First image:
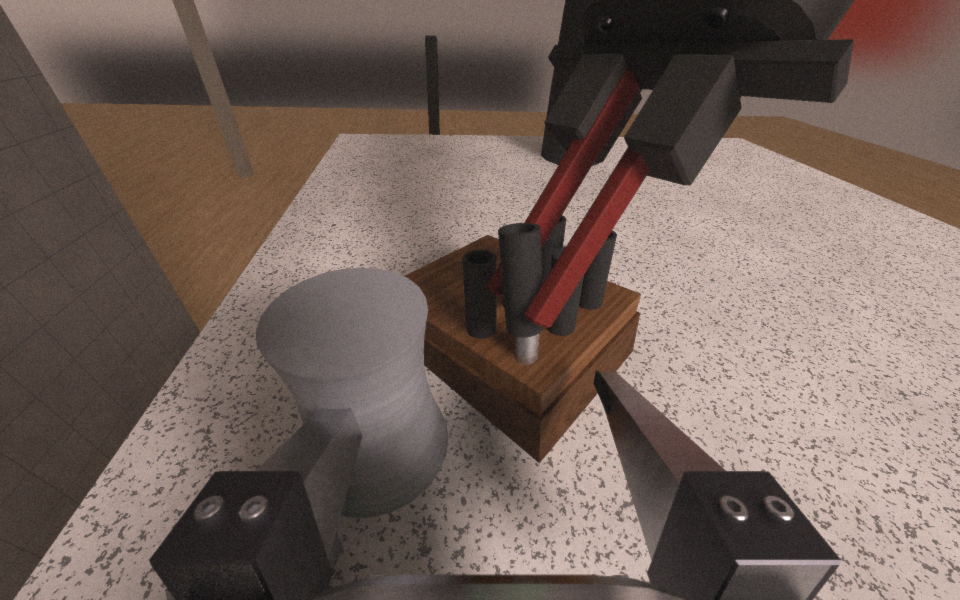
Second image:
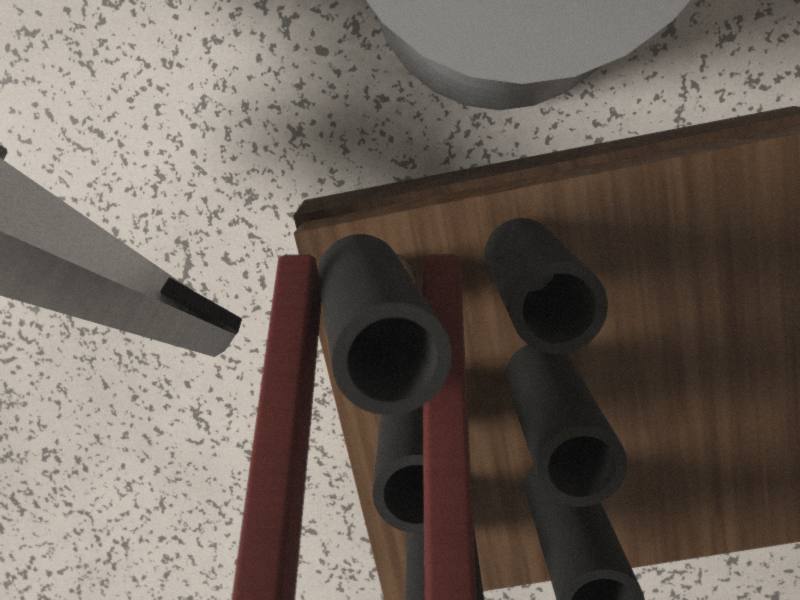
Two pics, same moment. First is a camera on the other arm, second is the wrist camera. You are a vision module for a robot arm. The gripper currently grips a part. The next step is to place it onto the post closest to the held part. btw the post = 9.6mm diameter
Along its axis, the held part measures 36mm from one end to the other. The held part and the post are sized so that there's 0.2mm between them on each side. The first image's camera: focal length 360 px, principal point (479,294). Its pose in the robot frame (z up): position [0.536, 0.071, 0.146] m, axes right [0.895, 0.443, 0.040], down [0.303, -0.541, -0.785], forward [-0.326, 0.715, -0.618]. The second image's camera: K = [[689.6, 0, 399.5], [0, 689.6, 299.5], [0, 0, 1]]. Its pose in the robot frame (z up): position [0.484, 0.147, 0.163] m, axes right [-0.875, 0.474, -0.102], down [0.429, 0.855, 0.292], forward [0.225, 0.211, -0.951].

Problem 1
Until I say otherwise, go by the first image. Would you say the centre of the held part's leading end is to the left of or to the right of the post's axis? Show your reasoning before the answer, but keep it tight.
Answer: Leading end at (524,327), post at (527,330)
Gap along the axis ≈ 7.1 mm
Pushed straight on, it lands at (523,342)
Its miss has a component of 3.0 px to the left
Scale that way ≈ 2.68 px/mm
Offset = 3.0 / 2.68 = 1.1 mm
Final answer: left

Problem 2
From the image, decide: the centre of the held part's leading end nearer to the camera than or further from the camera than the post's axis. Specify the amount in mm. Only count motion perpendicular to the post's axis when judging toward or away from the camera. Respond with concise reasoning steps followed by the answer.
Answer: The first image: leading end at (524,327), post at (527,330)
The second image: leading end at (359,274), post at (388,297)
Let g be the gap along the axis, d the offset away from the first image's camera, and s the offset to the right in the first image
s ≈ -1.1 mm
In the first image it looks 0.8 mm out along the axis: 0.76 g + 0.65 d = 0.8
In the second image it looks -5.0 mm across the axis (right is positive): 0.8 d - 0.6 s = -5.0
Solving: g = 7.1 mm, d = -7.1 mm
Final answer: nearer, 7.1 mm

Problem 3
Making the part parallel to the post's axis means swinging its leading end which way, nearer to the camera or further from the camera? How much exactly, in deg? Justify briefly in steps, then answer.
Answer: If it were straight, the part would be seen about 50° from end-on
It's seen about 58° from end-on
Its tail end leans 58 - 50 = 8° further from the camera, so its leading end points nearer to the camera
Final answer: further, 8°
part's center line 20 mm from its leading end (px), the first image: (521,276)
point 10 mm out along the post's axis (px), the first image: (529,309)
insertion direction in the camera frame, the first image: [0.02, 0.82, 0.57]
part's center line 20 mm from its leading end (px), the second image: (374,313)
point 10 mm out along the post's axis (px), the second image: (386,314)
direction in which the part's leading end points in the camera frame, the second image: [-0.16, -0.29, 0.94]
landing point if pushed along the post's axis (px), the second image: (362,264)

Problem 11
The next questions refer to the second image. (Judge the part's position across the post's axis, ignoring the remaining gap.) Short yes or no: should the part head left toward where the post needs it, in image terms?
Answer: No

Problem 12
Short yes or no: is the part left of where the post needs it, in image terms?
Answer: Yes
